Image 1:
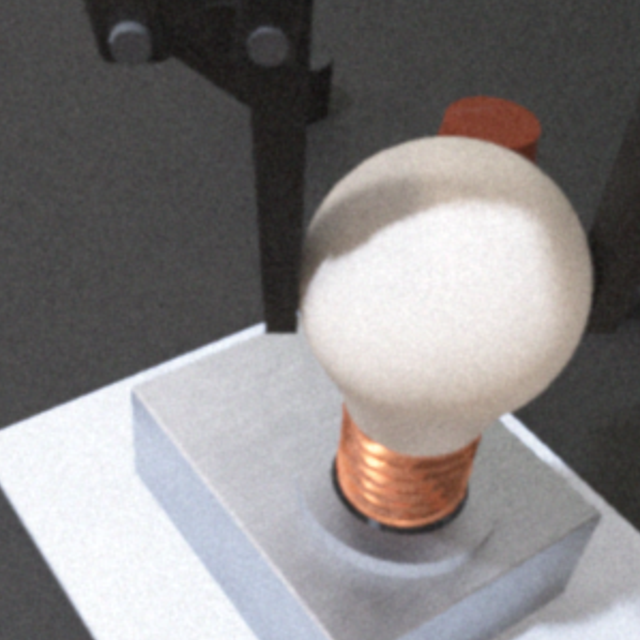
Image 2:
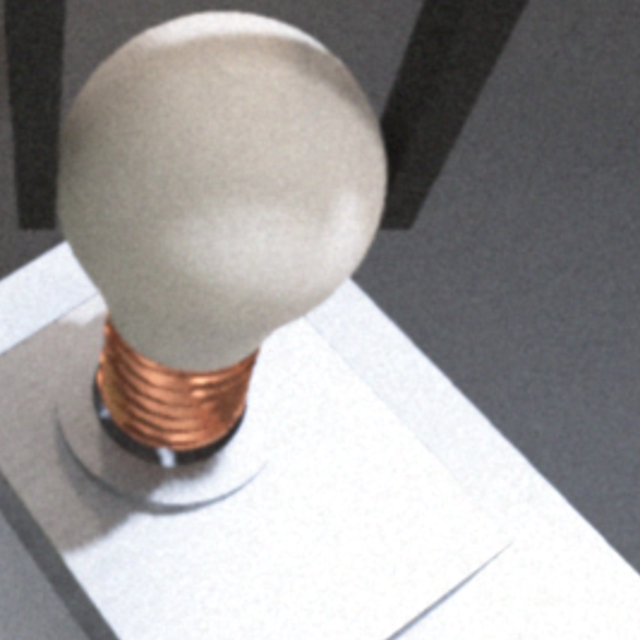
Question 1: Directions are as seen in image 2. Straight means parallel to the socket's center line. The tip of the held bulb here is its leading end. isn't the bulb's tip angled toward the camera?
yes
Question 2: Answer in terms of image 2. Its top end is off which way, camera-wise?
Away from the camera.
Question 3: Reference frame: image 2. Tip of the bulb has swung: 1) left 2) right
1
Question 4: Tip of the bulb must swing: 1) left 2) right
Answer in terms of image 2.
2
